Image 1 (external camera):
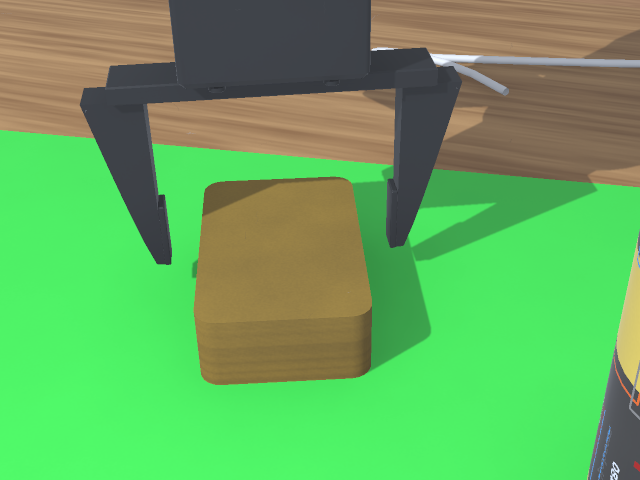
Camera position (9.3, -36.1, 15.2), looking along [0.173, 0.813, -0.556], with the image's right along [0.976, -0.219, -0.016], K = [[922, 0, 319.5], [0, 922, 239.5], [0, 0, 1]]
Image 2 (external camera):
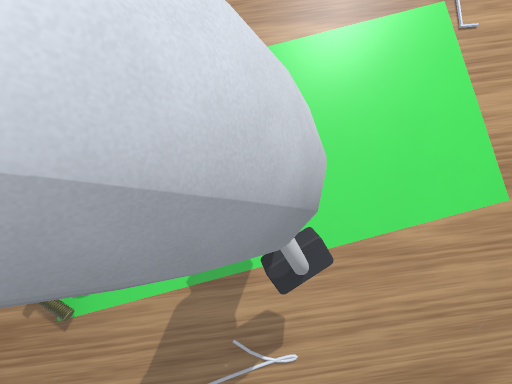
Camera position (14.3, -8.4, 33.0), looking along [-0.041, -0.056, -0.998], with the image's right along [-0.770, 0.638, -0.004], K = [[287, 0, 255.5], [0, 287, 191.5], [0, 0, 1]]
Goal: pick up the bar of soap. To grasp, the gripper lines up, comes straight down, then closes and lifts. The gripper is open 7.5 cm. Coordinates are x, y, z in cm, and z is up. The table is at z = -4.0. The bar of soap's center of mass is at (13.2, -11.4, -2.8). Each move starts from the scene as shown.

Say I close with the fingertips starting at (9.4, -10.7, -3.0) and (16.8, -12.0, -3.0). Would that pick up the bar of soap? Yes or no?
Yes

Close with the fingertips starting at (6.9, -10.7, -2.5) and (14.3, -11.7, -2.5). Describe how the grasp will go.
A finger hits the bar of soap on the way in.

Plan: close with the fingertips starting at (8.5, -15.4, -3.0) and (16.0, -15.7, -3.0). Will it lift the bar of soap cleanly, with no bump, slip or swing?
No

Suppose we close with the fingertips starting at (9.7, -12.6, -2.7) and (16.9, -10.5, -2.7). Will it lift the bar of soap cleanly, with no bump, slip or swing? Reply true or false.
true

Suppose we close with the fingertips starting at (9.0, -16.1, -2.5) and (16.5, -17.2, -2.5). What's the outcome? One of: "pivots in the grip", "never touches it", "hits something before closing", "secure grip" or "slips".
never touches it

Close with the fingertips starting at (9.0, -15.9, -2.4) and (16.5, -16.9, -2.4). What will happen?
The fingers miss it, and close on air.

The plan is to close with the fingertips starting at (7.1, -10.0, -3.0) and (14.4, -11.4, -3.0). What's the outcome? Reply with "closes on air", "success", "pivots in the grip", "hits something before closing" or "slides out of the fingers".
hits something before closing
